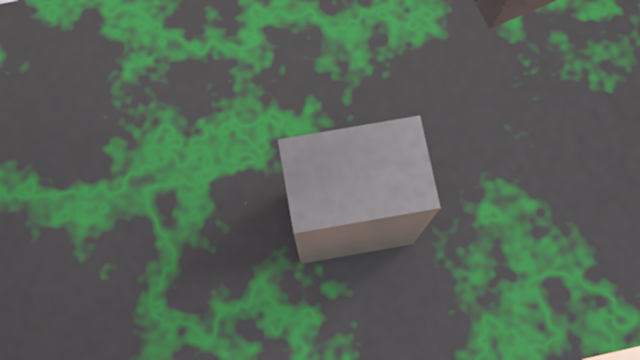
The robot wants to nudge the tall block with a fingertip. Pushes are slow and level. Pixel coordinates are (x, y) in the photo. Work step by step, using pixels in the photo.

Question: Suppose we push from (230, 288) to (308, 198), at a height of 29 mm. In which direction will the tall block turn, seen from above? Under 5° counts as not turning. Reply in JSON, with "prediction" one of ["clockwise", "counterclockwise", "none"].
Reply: Center of mass: (353, 198)
Looking along the push, its line passes 13 mm left of the center of mass.
Pushing on the left turns it clockwise.
Answer: {"prediction": "clockwise"}
